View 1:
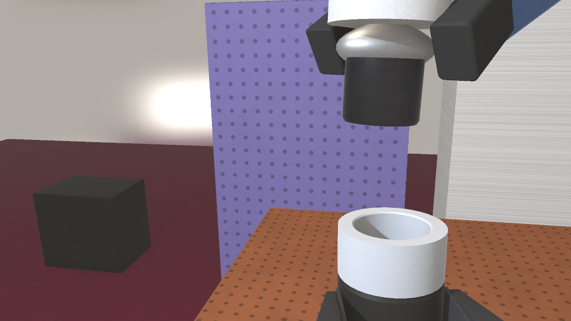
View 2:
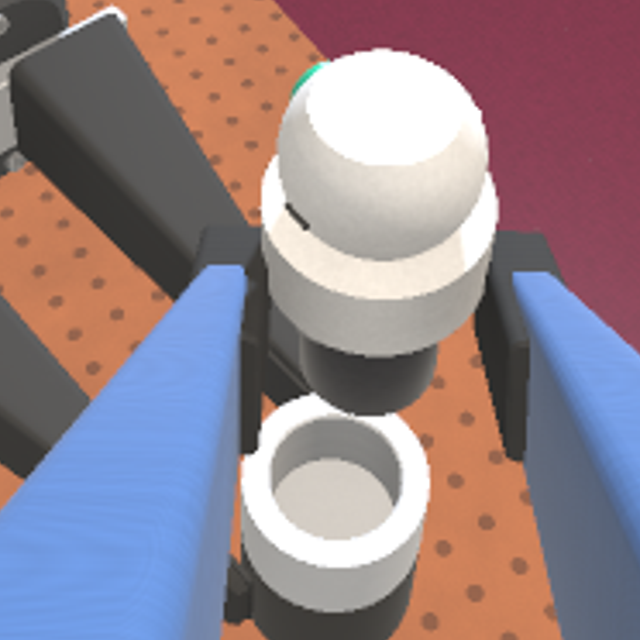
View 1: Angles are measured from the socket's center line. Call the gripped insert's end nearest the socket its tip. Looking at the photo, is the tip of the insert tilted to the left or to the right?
To the left.

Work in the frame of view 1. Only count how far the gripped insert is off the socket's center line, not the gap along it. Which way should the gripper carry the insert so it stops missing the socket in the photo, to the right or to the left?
It should carry it to the right.

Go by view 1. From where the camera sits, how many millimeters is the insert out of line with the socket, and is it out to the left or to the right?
3.7 mm, to the left

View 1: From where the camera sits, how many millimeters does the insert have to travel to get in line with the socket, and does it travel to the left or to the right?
3.7 mm, to the right
